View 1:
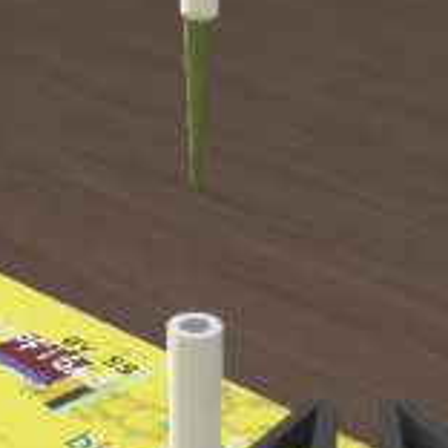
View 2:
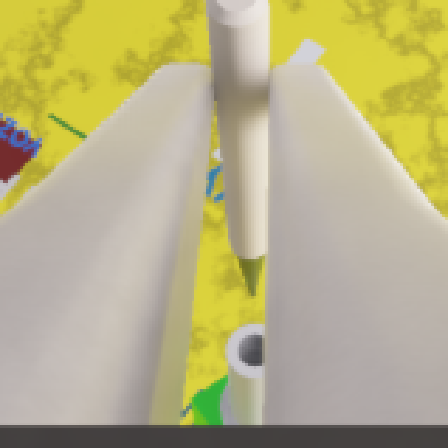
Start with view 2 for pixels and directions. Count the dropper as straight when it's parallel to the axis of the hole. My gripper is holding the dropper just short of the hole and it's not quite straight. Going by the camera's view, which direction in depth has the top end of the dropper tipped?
Toward the camera
